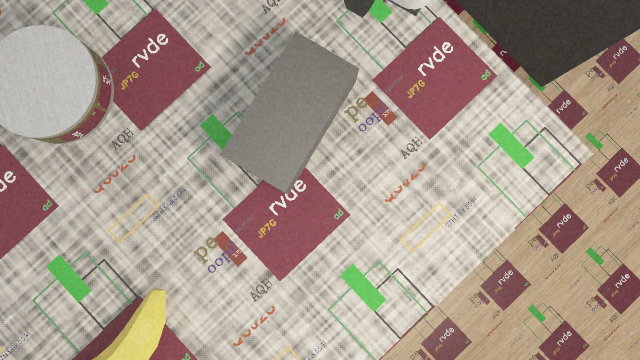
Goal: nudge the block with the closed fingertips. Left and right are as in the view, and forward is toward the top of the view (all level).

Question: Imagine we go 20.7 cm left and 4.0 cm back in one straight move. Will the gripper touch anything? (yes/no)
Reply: yes
